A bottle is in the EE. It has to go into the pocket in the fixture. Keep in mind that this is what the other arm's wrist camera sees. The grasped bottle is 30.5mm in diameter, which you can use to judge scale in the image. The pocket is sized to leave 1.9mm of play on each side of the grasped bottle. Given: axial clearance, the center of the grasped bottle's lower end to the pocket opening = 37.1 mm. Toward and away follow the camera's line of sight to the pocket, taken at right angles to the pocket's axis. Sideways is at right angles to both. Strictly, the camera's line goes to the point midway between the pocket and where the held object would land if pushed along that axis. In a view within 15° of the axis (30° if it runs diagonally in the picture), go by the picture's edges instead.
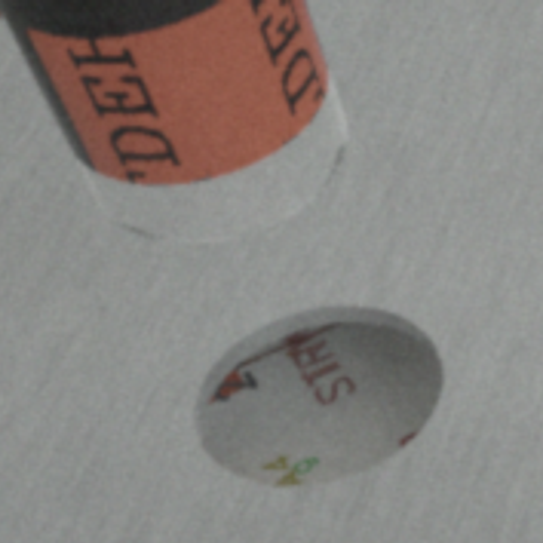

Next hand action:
It's lined up and straight, so slide it straight in.
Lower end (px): (226, 168)
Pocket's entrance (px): (319, 392)
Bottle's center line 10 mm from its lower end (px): (196, 96)
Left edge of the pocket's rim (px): (197, 436)
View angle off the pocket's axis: 48°
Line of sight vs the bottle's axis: 55°
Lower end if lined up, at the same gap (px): (226, 170)
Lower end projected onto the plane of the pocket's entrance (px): (319, 390)
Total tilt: 0°
